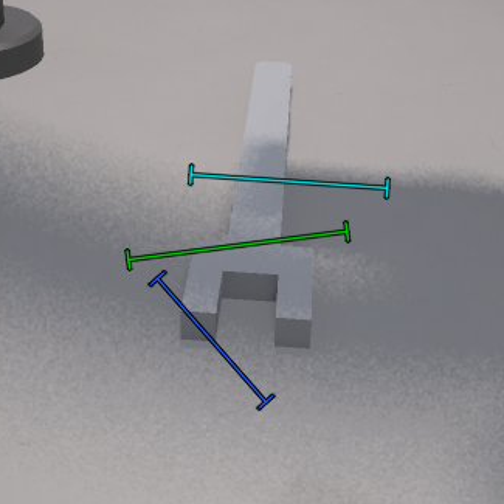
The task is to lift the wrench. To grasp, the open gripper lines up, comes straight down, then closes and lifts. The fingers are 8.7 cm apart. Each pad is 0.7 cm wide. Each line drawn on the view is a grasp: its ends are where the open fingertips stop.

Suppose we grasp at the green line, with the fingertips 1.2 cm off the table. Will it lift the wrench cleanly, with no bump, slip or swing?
No
